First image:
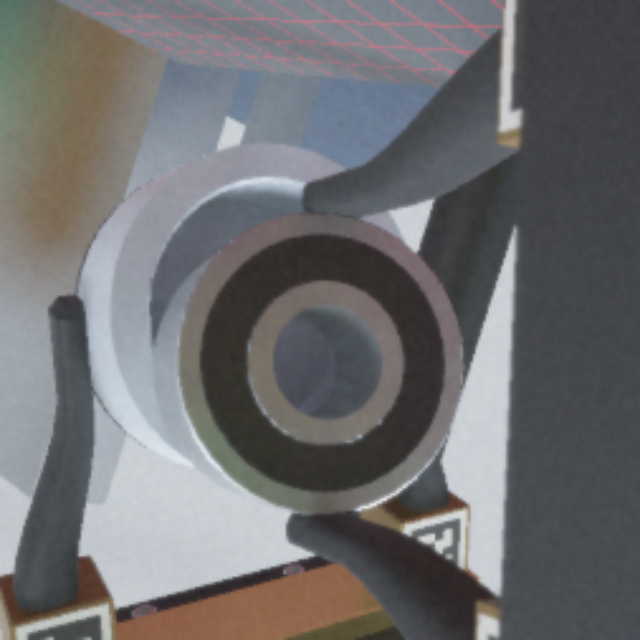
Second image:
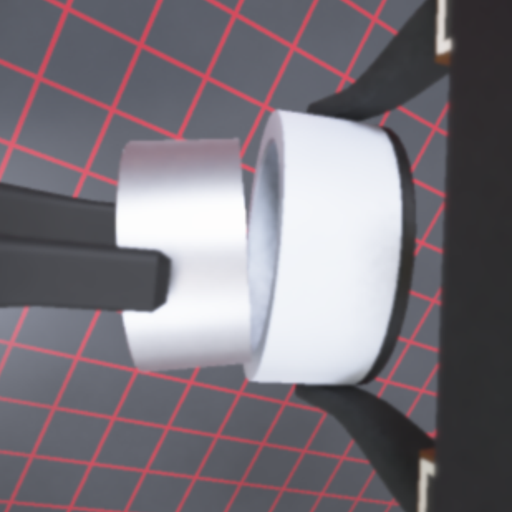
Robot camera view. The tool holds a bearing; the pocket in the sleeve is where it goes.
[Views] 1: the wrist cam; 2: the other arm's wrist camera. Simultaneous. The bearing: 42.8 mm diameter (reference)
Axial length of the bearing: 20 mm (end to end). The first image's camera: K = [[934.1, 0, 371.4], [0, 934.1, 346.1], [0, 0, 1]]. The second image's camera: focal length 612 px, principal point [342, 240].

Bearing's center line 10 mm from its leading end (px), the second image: [191, 253]
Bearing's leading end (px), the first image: [288, 368]

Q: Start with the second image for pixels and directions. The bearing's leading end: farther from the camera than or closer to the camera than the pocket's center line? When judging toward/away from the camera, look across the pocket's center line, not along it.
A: Closer

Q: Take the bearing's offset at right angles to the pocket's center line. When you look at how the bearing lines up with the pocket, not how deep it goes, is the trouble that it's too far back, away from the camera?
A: No
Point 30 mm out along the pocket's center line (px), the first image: [374, 308]
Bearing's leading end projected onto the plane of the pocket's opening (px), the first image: [278, 367]

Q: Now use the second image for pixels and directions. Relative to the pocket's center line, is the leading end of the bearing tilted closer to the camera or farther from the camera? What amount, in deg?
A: 5° closer
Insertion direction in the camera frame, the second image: [0.96, 0.10, 0.26]
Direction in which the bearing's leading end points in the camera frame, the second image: [0.98, -0.05, 0.17]
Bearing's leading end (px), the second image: [244, 250]
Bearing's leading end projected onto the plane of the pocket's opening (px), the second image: [264, 252]
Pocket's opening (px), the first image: [280, 314]
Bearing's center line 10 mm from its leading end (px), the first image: [307, 365]
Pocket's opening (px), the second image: [259, 244]

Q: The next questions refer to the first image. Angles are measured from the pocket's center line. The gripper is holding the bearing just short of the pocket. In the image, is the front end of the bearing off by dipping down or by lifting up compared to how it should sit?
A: down

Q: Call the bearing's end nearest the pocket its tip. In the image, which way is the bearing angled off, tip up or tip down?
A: Tip down
